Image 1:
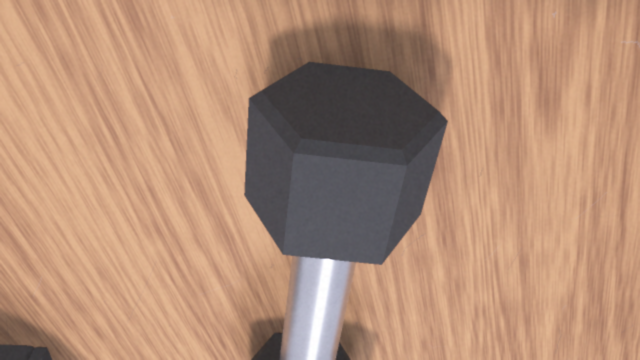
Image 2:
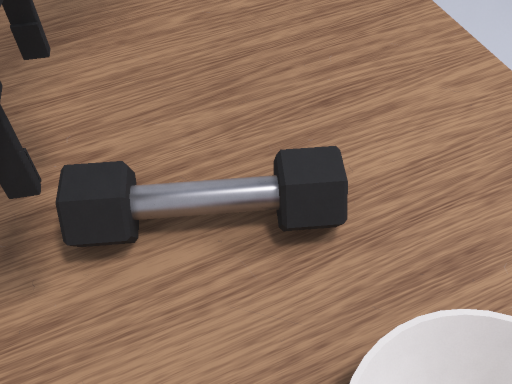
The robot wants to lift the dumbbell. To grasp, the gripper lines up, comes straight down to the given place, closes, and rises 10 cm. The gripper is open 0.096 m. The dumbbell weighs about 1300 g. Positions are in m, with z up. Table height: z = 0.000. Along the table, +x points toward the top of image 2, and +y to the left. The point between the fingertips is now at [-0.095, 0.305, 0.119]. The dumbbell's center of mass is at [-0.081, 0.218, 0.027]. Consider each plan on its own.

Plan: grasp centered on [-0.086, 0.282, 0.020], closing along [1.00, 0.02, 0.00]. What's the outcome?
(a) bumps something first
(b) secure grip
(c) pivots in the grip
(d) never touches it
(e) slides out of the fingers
c

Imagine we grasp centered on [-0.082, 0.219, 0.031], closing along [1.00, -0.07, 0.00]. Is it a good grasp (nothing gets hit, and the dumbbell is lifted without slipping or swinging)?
No.
